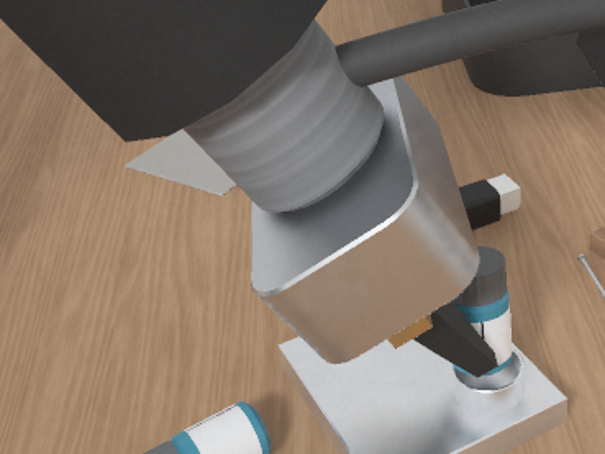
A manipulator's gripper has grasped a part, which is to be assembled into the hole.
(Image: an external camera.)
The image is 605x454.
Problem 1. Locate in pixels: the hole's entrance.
(488, 365)
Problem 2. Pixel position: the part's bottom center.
(481, 360)
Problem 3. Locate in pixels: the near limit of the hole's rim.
(489, 389)
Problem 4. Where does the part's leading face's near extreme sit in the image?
(482, 376)
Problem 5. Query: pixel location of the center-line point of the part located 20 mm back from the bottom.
(478, 314)
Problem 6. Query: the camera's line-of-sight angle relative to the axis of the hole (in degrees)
47
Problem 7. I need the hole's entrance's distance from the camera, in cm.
36.9 cm
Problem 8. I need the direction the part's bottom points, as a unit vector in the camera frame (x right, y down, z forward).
[0.07, 0.90, 0.43]
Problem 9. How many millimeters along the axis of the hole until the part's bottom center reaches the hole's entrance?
3 mm
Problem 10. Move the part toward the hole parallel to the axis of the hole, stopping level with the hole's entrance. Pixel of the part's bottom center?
(482, 366)
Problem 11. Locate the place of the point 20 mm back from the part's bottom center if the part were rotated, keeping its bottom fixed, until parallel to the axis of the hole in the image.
(479, 319)
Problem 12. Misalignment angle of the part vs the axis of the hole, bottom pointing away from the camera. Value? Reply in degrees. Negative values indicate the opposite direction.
-7
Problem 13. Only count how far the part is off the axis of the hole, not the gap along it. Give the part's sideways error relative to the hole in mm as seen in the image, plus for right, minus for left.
-2 mm
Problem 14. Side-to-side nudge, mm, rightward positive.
2 mm
